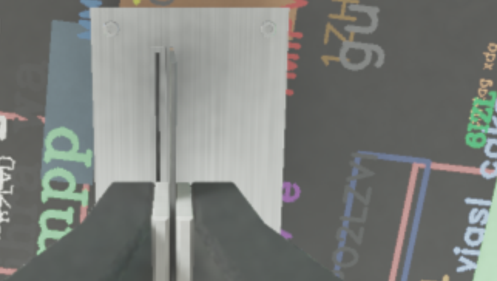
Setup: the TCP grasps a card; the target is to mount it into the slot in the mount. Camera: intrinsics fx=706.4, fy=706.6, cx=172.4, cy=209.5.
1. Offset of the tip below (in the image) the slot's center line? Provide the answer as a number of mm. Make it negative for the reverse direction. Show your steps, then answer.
Tip at (171,150), slot at (157,153)
Gap along the axis ≈ 6.8 mm
Pushed straight in, it lands at (171,146)
Its miss has a component of 7.4 px up in the image
Scale that way ≈ 3.61 px/mm
Offset = 7.4 / 3.61 = 2.0 mm
Final answer: -2.0
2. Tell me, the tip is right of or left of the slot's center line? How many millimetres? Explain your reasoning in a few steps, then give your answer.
Tip at (171,150), slot at (157,153)
Gap along the axis ≈ 6.8 mm
Pushed straight in, it lands at (171,146)
Its miss has a component of 13.3 px right
Scale that way ≈ 3.65 px/mm
Offset = 13.3 / 3.65 = 3.6 mm
Final answer: Right, 3.6 mm
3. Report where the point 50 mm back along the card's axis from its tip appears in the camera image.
(172,193)
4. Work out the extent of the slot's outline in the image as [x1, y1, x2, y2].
[155, 56, 160, 244]
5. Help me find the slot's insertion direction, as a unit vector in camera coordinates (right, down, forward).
[0.00, -0.25, 0.97]
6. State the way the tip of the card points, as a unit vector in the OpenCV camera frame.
[-0.01, -0.25, 0.97]
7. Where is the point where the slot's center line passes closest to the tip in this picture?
(157,158)
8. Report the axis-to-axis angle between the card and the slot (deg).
0°
